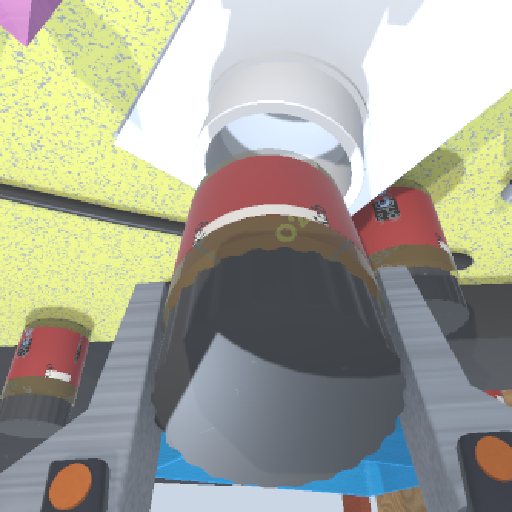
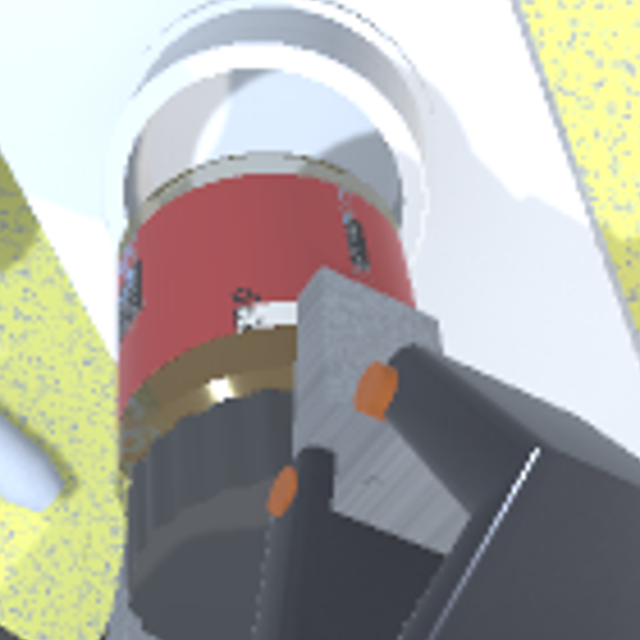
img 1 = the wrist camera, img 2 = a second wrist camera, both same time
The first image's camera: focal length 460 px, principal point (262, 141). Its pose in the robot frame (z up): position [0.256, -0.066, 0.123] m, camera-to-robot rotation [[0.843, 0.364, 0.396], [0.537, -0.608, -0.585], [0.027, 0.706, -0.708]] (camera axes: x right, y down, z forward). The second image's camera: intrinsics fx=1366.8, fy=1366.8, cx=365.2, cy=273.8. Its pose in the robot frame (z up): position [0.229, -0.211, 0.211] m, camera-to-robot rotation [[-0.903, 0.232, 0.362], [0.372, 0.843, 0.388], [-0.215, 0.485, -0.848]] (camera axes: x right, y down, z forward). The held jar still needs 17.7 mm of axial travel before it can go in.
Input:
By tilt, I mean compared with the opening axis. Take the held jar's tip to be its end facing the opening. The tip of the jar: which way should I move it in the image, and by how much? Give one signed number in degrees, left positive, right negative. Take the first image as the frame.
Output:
-7°
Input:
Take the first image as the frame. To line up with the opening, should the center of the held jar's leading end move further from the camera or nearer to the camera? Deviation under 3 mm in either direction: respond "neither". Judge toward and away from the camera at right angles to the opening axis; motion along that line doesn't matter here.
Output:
neither
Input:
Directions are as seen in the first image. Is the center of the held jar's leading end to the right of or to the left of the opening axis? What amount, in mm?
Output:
Left, 0.5 mm
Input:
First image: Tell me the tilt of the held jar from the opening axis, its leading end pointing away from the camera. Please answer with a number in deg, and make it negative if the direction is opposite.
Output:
19
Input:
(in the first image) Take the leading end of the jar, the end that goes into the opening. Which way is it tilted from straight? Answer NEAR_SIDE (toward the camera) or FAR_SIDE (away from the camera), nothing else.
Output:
FAR_SIDE
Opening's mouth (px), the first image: (276, 173)
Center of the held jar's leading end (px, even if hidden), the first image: (267, 216)
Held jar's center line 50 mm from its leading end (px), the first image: (278, 384)
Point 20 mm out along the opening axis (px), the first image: (267, 227)
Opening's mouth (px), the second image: (263, 203)
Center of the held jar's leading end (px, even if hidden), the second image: (259, 255)
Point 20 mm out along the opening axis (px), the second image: (248, 259)
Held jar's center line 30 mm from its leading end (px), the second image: (278, 420)
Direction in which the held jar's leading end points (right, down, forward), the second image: [-0.13, -0.68, 0.72]
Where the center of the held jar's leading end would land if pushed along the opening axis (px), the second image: (271, 205)
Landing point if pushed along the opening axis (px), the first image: (275, 170)
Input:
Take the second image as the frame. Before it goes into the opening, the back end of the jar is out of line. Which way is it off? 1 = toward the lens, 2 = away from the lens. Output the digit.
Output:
2
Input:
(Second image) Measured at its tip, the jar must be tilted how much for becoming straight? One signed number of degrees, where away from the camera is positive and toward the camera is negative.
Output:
+15°
